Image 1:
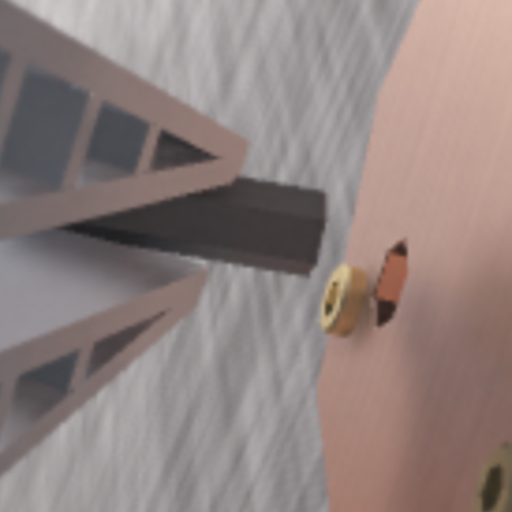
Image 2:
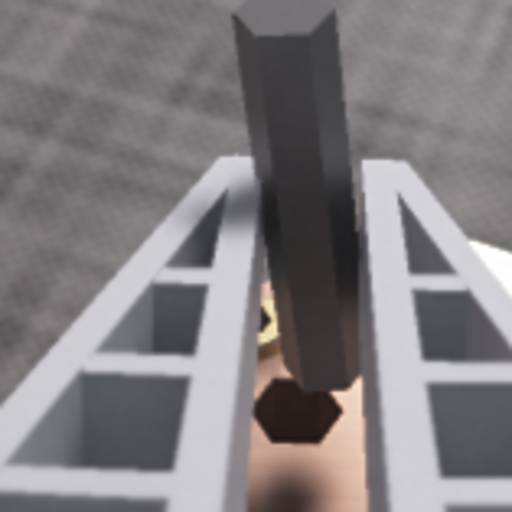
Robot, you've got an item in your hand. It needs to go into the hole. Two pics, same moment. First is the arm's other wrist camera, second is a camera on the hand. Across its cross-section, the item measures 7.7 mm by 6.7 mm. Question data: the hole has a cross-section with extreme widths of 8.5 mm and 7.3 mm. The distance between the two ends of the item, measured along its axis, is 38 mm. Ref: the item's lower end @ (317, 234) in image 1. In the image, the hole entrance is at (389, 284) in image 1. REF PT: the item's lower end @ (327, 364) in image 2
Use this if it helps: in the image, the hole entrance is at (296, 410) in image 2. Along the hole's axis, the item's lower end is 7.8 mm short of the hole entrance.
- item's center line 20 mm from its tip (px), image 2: (305, 191)

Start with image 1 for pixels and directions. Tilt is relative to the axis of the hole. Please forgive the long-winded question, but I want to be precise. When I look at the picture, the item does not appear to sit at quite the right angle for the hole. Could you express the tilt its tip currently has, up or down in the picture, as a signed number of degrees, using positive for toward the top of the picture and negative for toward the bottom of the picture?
+5°

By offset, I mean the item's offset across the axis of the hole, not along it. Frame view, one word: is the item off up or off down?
up

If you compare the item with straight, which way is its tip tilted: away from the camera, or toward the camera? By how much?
Toward the camera, 7 degrees

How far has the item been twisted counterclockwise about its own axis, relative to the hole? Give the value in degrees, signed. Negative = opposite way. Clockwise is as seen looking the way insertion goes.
0
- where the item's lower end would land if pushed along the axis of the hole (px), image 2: (325, 416)

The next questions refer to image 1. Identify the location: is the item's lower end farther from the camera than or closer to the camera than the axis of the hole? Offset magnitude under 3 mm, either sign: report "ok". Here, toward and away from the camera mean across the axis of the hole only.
ok
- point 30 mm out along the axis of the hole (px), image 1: (61, 195)
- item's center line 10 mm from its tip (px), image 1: (203, 214)
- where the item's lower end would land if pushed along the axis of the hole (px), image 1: (401, 257)
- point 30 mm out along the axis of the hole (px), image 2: (299, 183)
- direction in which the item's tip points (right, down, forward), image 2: [0.03, 0.82, 0.57]

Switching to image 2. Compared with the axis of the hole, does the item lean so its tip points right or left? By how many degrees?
6° right

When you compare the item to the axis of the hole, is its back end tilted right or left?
left
